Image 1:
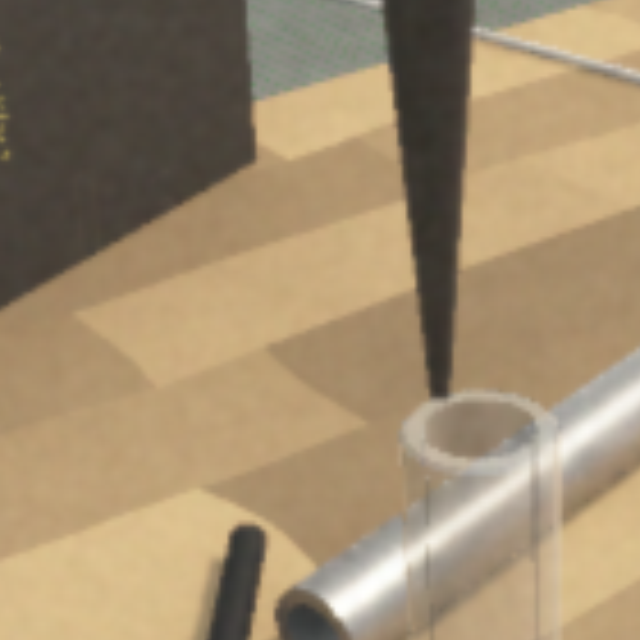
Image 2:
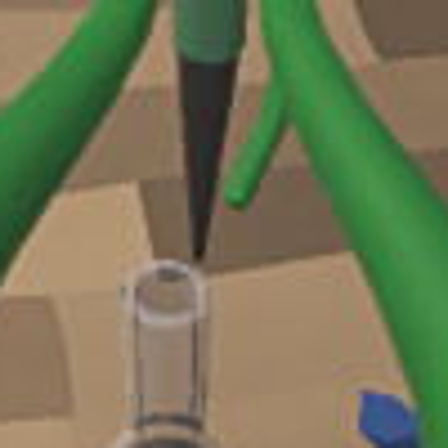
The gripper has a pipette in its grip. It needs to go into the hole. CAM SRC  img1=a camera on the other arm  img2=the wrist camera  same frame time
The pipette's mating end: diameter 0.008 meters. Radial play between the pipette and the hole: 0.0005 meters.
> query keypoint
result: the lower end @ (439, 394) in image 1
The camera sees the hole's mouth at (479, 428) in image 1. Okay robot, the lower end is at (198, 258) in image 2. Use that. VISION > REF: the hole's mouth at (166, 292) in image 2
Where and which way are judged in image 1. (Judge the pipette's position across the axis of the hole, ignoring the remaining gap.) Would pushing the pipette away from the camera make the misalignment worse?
No
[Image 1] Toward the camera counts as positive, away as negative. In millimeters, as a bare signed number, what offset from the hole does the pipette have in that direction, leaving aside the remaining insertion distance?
4
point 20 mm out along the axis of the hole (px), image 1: (474, 197)
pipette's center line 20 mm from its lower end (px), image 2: (202, 163)
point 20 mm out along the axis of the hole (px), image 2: (166, 203)
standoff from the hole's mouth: 0.005 m
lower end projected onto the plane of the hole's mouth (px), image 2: (197, 281)
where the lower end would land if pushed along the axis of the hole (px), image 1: (441, 456)
